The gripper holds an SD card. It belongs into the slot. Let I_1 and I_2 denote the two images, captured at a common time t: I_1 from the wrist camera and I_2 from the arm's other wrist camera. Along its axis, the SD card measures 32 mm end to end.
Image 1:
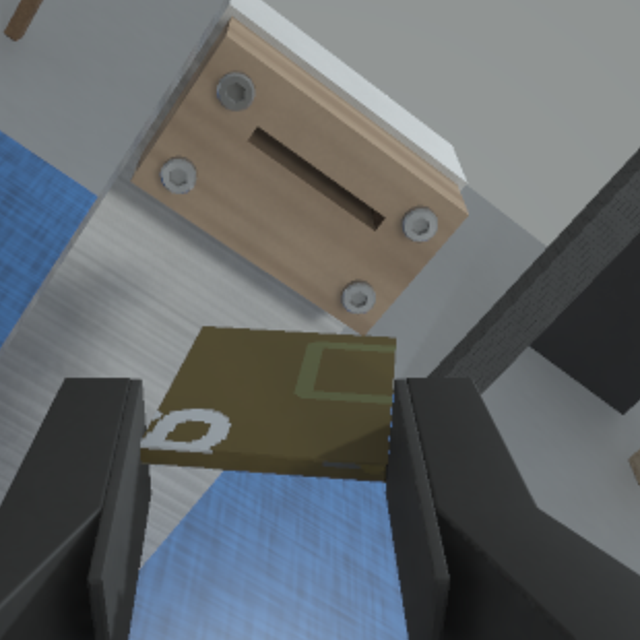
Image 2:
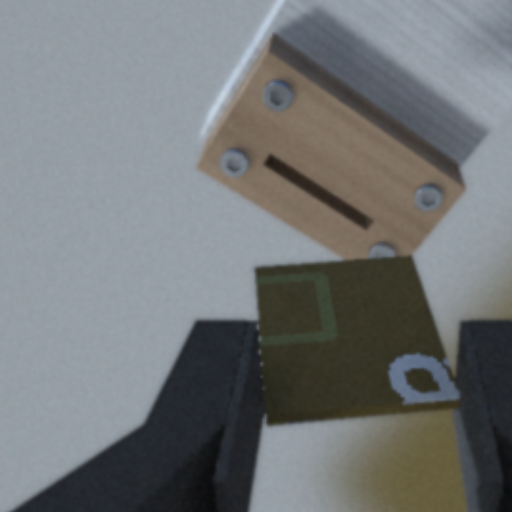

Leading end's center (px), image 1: [298, 338]
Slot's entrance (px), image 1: [317, 180]
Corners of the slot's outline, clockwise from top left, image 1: [257, 126], [386, 217], [375, 231], [247, 140]
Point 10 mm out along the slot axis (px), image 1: [319, 203]
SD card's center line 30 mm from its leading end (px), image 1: [263, 454]
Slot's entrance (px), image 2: [319, 193]
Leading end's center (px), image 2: [334, 265]
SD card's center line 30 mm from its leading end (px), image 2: [362, 401]
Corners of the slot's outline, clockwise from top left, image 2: [270, 153], [374, 220], [366, 230], [262, 164]
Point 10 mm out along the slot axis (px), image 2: [319, 215]
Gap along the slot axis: 40.9 mm
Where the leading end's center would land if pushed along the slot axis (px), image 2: [334, 163]
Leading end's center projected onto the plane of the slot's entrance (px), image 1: [298, 217]
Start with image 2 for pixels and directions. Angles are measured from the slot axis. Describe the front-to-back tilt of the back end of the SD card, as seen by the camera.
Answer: Leaning away from the camera
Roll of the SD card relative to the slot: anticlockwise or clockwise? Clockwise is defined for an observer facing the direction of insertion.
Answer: Anticlockwise
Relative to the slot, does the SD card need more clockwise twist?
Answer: Yes.
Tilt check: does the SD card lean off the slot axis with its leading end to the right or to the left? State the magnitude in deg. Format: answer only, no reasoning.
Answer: Left, 6.8 degrees
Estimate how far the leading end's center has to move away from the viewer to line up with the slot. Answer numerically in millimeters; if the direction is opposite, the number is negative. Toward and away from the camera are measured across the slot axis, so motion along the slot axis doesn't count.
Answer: 6.2
